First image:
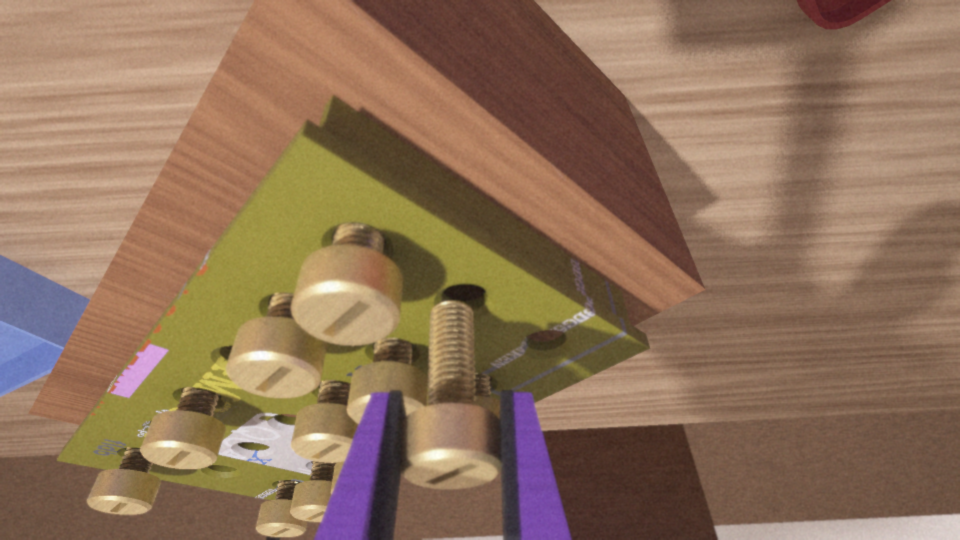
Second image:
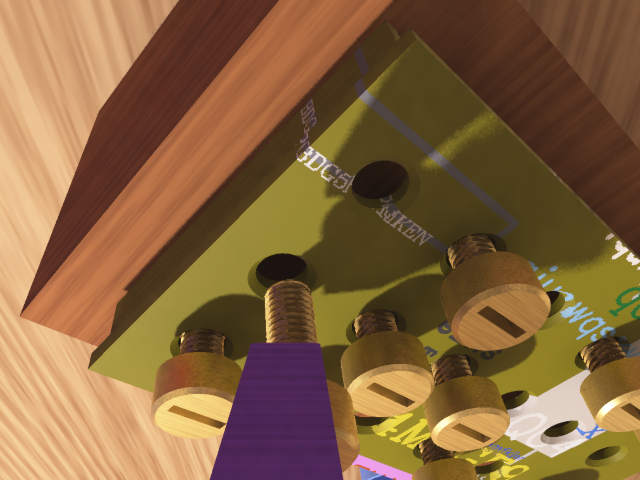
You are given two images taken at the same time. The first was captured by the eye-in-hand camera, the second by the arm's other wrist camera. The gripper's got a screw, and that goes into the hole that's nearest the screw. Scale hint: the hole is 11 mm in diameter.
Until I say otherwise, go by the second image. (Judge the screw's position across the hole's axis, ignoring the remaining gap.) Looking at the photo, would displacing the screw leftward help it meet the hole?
Yes

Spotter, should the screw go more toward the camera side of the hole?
Yes

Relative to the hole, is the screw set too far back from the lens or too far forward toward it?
Too far back from the lens, 3.0 mm.
